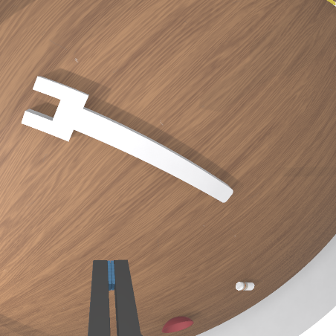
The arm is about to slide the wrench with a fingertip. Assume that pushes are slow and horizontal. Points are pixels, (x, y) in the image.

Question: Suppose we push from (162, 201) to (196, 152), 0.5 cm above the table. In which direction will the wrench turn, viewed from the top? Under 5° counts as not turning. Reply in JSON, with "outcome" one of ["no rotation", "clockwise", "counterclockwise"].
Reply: {"outcome": "counterclockwise"}
